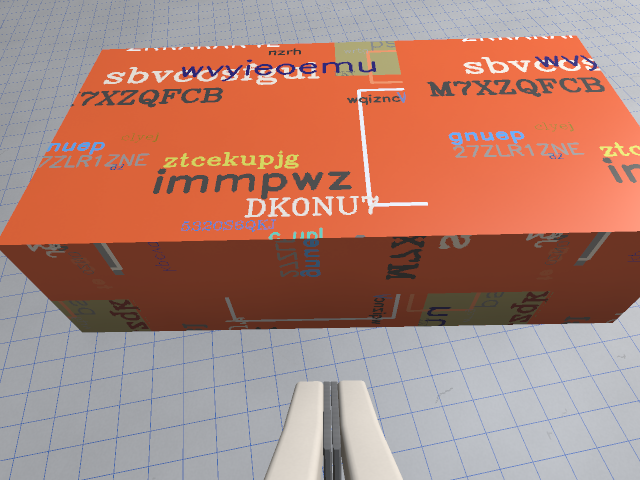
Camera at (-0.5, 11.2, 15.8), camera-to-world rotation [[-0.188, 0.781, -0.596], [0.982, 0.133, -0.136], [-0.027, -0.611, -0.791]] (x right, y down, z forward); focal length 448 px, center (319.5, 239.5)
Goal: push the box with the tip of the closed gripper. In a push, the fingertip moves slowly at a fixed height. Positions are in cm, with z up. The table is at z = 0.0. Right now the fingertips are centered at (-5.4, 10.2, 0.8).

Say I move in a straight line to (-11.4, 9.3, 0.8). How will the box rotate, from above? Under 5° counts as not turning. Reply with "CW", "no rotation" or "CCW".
no rotation

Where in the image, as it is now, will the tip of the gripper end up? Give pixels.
(335, 250)

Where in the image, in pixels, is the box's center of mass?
(340, 177)
